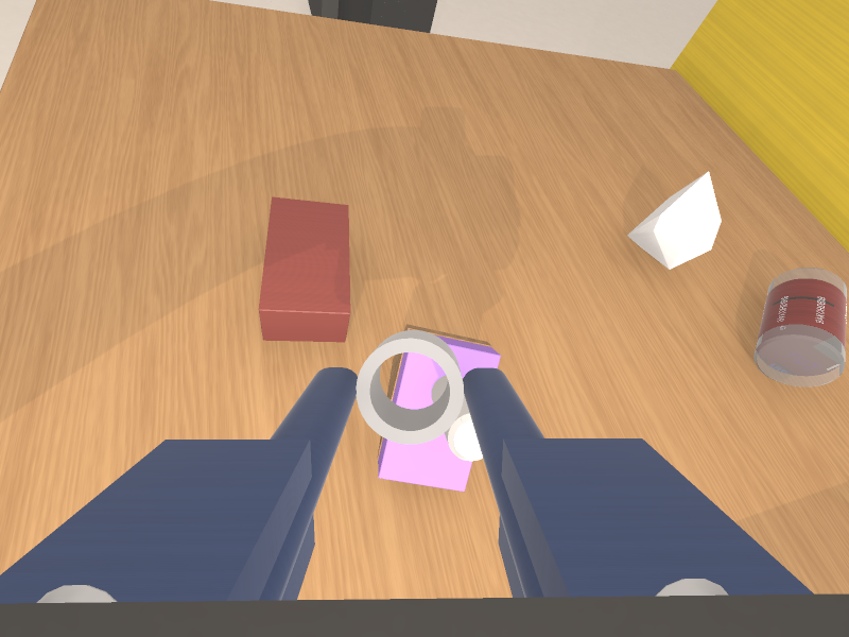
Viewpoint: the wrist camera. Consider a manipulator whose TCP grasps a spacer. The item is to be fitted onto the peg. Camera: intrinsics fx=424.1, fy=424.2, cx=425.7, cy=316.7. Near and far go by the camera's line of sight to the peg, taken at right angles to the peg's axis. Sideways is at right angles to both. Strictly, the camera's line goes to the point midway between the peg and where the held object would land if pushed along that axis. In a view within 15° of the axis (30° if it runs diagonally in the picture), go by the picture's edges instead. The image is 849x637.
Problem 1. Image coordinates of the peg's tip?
(474, 439)

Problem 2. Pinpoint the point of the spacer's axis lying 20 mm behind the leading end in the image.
(409, 391)

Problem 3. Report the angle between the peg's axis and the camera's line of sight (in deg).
28°

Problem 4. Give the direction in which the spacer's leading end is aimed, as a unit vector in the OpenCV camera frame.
[0.03, -0.08, 1.00]

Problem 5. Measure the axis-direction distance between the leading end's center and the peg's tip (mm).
16 mm

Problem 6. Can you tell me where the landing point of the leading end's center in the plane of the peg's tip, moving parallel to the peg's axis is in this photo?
(410, 363)

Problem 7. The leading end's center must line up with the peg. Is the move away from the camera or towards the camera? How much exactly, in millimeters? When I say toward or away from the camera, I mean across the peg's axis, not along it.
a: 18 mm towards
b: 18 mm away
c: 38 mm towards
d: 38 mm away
d

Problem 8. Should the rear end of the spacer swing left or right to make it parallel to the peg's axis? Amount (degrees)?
right, 6°

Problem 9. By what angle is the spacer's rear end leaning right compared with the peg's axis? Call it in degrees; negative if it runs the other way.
-6

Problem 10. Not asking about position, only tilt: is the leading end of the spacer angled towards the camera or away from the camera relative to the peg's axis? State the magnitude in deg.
away, 7°

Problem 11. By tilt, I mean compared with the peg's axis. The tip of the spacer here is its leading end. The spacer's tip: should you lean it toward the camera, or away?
toward
